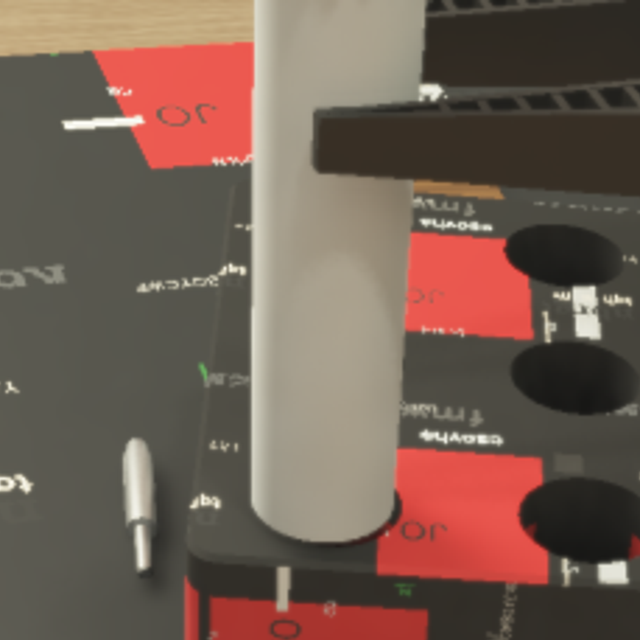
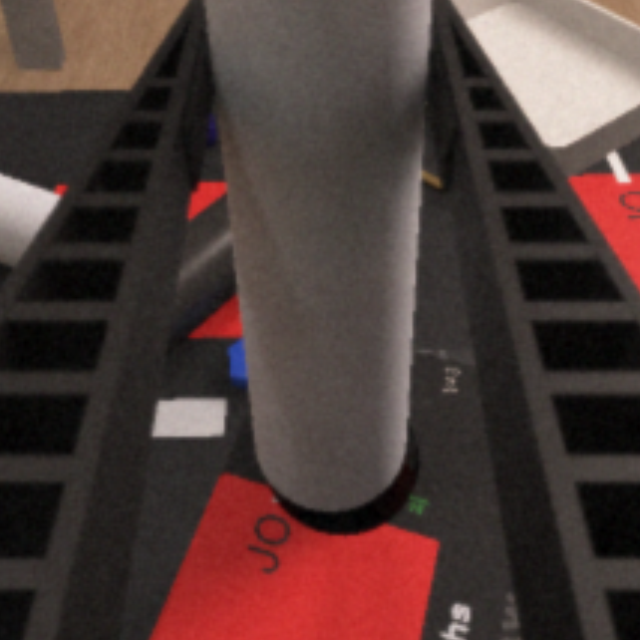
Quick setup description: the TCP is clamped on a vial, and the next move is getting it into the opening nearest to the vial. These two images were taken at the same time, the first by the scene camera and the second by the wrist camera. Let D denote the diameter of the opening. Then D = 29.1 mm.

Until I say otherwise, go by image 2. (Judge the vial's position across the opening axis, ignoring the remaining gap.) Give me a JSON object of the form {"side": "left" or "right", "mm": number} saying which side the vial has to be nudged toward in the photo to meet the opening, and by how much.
{"side": "right", "mm": 2.1}
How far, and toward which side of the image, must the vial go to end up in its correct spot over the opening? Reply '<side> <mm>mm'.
right 2.1mm
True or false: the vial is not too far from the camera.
False
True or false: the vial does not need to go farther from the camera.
True
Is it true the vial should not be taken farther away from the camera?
Yes
